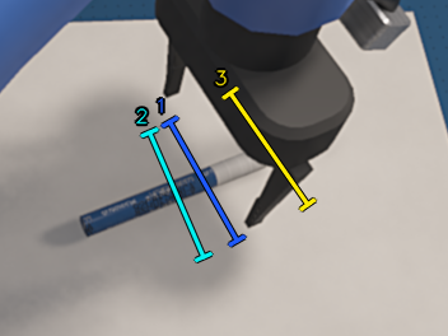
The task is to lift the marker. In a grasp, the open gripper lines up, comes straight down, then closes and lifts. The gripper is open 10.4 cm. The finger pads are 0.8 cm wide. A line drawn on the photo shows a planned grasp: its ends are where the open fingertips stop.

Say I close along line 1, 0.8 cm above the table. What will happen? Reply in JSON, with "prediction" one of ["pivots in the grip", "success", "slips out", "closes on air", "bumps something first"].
{"prediction": "success"}
